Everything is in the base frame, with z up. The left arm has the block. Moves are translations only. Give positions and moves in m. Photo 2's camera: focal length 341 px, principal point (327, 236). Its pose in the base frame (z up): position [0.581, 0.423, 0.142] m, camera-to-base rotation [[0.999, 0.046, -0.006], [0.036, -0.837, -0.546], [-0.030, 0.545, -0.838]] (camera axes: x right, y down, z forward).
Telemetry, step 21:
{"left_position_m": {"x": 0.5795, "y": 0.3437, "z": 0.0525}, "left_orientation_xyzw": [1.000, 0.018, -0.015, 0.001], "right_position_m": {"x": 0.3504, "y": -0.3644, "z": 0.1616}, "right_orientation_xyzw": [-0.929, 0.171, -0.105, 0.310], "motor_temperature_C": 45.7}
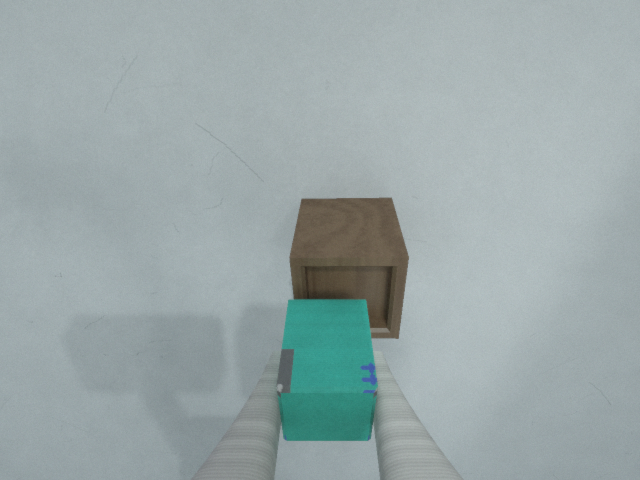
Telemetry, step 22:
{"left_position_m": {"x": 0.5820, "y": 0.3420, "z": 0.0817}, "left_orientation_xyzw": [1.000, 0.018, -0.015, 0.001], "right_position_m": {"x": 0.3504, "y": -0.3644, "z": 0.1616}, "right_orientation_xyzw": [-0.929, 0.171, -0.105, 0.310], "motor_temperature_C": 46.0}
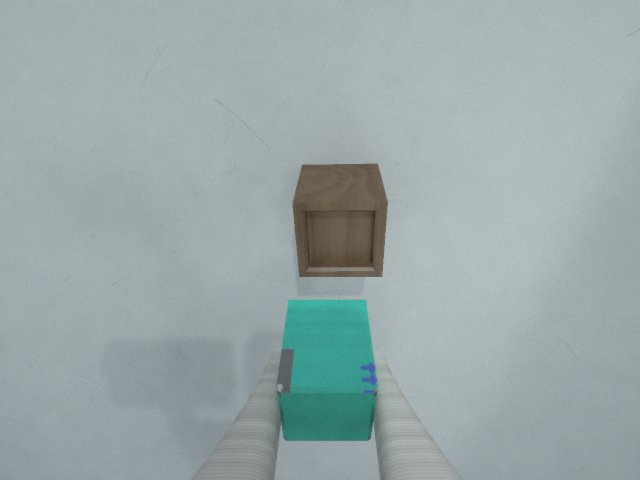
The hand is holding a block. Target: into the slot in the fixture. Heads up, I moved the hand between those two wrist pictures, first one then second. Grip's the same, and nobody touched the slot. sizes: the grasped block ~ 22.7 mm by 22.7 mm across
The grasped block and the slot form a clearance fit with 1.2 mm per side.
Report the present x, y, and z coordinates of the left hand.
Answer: {"x": 0.5820, "y": 0.3420, "z": 0.0817}
